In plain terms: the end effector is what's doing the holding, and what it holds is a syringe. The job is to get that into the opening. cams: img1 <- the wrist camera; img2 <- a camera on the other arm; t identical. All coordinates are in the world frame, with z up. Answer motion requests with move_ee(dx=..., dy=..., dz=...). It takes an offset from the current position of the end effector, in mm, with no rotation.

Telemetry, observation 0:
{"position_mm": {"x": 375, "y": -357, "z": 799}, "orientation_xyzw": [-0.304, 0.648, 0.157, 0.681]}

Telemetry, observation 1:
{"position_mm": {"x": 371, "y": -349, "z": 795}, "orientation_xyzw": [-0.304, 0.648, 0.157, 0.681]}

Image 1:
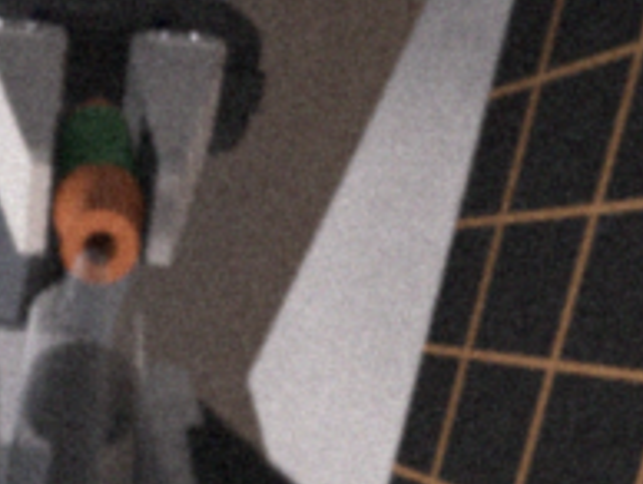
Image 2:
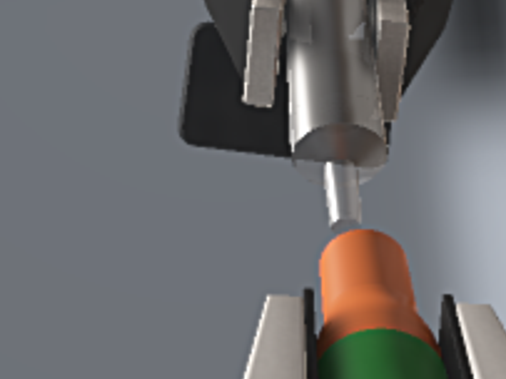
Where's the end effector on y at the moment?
-349 mm
